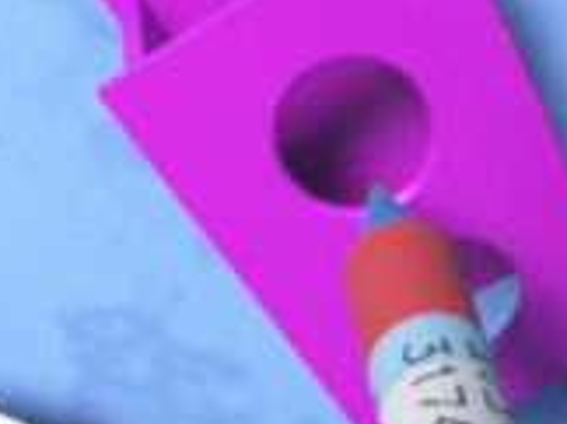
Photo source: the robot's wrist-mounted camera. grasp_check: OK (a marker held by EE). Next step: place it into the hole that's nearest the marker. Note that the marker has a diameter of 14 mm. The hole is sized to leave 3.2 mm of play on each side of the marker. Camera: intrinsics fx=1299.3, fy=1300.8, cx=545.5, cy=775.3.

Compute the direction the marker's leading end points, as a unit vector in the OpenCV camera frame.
[-0.24, -0.81, 0.54]

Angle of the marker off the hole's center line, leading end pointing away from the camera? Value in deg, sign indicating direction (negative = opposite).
0

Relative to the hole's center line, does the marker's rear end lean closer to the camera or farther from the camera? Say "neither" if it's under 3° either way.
neither

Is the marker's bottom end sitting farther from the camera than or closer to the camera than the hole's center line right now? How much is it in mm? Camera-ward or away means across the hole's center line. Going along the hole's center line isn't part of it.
1.4 mm farther

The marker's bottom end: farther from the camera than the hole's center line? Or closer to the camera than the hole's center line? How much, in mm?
1.4 mm farther

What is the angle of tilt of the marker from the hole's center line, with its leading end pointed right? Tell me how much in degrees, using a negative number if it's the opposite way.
-1

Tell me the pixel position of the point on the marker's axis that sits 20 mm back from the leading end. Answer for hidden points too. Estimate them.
(406, 286)

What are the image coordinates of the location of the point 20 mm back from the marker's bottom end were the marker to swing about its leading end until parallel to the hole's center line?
(404, 286)

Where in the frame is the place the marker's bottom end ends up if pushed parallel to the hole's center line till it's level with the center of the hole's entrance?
(365, 148)

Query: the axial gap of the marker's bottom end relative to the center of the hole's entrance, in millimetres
9.8

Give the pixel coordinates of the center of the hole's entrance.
(355, 140)
